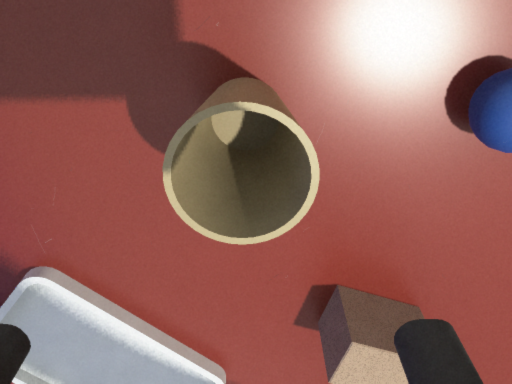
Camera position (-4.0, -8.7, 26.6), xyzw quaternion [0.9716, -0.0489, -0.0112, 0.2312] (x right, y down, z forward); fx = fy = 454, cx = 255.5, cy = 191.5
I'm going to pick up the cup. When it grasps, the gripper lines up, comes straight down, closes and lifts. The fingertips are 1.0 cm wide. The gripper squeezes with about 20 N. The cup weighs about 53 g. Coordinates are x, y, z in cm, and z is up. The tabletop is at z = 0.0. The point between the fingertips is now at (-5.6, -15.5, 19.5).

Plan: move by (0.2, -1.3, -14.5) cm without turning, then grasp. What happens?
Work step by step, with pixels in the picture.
Open fingertips: (170, 144) and (318, 142)
Their height above the table: 4.9 cm
Way in: clear.
The fingers overlap it by 3.9 cm from their tips.
Width at the pads: 6.5 cm
Once gripped, the pads press on it head-on.
Weight: about 53 g
Center of mass: (243, 141), 0.2 cm horizontally from the middle of where it's gripped
The pads can hold that.
Answer: It's held firmly, and lifts cleanly.

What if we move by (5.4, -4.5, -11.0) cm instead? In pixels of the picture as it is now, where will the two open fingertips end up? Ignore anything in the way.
(280, 225) and (442, 223)

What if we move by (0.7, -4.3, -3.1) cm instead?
(143, 364) and (384, 362)

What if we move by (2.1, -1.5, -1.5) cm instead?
(160, 330) and (460, 327)

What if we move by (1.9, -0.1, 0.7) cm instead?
(113, 359) and (502, 355)

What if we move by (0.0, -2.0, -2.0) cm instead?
(89, 338) and (369, 335)

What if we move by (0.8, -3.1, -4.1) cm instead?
(144, 313) and (379, 311)
